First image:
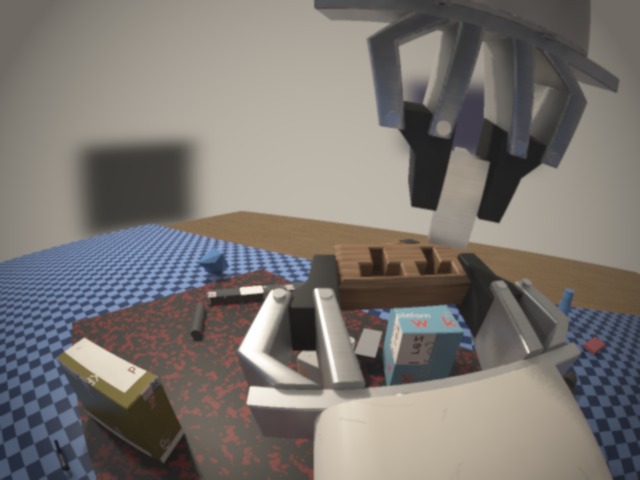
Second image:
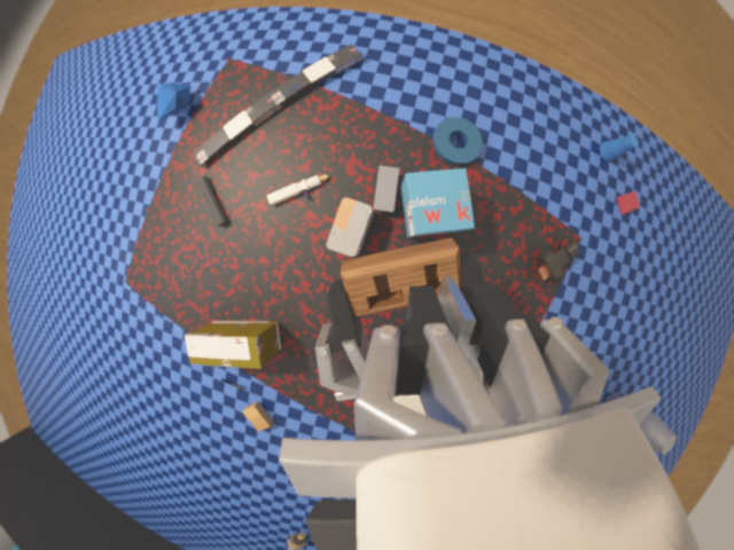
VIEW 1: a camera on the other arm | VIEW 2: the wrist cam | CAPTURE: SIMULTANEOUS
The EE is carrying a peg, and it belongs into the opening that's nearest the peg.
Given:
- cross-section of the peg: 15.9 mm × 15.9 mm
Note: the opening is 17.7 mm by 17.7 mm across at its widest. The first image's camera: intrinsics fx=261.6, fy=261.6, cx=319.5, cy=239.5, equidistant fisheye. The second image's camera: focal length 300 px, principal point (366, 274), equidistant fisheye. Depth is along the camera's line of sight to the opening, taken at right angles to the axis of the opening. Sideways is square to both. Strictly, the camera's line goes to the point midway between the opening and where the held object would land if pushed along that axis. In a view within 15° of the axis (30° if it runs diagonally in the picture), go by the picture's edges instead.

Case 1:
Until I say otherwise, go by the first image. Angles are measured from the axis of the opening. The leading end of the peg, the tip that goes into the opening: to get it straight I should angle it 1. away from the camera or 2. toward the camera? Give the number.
1
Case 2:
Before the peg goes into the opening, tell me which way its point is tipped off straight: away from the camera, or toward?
Toward
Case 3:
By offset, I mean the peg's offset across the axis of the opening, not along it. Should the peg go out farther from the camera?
No
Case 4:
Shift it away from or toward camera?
Toward
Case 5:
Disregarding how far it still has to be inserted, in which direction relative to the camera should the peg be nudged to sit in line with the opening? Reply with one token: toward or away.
toward
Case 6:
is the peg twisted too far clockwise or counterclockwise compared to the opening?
clockwise
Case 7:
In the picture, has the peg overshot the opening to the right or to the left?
It has overshot to the right.
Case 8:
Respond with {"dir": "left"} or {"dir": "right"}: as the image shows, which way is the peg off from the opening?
{"dir": "right"}
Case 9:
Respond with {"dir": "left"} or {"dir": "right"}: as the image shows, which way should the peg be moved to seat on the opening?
{"dir": "left"}
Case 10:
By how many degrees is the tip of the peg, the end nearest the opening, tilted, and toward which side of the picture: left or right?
2° to the right
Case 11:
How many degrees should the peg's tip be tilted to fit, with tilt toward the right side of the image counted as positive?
-2°
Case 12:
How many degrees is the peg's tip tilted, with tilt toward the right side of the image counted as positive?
2°
